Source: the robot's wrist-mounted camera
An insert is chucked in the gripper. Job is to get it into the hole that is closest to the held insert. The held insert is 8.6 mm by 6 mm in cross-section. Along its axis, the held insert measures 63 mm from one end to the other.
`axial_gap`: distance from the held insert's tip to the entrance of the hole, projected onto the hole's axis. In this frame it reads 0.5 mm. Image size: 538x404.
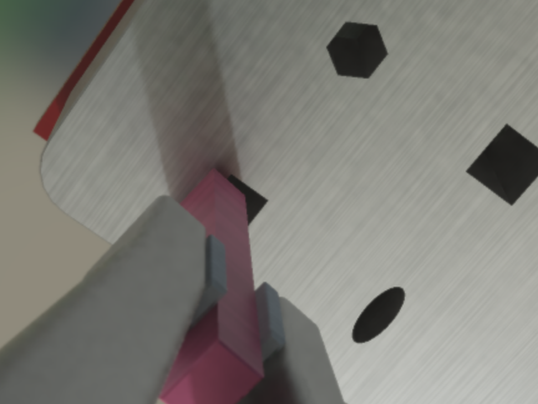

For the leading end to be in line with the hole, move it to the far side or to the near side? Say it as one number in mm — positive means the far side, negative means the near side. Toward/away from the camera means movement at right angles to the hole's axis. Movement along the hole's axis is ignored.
1

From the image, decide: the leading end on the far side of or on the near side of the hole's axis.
Near side

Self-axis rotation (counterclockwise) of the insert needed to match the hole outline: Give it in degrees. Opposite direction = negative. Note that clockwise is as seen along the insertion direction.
7

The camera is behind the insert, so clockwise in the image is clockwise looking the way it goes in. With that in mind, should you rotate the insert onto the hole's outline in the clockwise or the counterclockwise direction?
Rotate it in the counterclockwise direction.

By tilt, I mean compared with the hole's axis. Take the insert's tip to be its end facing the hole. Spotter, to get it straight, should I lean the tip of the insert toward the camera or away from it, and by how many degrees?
Toward the camera, 3°

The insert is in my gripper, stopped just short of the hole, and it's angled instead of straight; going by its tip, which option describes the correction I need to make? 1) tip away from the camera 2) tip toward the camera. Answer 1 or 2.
2

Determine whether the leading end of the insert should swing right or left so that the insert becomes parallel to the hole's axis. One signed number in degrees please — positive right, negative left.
2

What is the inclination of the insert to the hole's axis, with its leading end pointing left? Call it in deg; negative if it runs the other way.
2

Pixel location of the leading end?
(208, 203)

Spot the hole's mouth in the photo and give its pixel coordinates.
(230, 211)

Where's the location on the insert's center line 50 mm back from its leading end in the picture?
(210, 338)

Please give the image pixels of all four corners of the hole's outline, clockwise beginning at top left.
(231, 173), (268, 200), (230, 249), (192, 223)

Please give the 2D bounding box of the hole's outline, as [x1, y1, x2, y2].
[192, 173, 268, 249]

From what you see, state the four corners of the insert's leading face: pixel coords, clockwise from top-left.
(213, 167), (244, 195), (203, 238), (172, 210)

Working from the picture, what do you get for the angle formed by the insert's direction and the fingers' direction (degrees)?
0°

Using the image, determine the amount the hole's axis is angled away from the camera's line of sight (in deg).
20°

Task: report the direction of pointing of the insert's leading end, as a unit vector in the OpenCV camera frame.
[0.00, -0.38, 0.92]

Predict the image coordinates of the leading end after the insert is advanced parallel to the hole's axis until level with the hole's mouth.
(208, 201)

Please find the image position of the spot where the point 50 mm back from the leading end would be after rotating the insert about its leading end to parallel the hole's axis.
(192, 362)
